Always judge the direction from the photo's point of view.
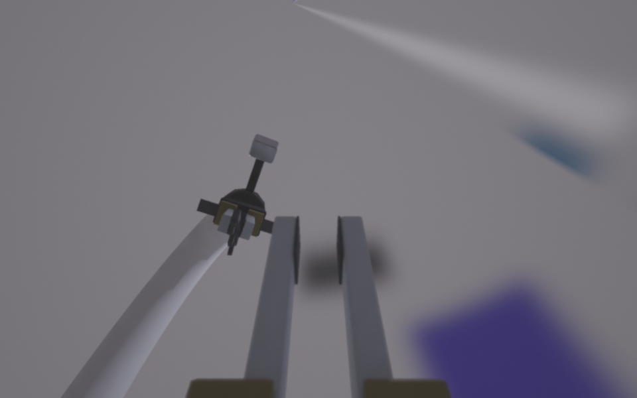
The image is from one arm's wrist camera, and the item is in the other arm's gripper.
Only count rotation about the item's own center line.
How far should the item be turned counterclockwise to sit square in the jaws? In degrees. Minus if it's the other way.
-14
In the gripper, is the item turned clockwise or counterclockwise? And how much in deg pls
counterclockwise, 14 deg
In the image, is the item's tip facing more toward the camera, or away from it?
toward
